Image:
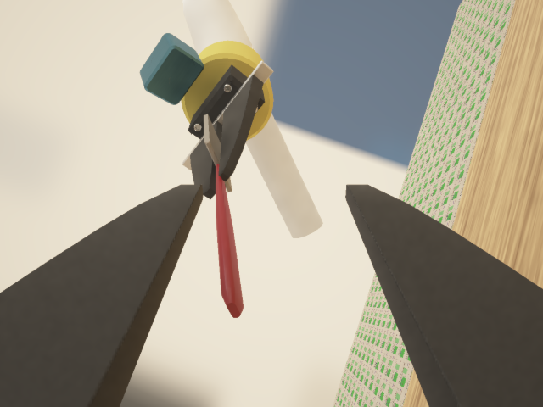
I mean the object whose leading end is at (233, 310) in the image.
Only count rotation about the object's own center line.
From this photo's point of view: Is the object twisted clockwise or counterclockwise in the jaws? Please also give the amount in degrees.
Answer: clockwise, 32°
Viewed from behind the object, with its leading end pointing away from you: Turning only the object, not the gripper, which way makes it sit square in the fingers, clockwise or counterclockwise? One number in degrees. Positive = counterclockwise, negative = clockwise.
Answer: -32
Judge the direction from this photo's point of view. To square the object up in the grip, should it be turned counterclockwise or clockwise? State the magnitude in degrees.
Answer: counterclockwise, 32°
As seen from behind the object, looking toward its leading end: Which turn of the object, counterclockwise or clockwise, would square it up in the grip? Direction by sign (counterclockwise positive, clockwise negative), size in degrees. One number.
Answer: -32
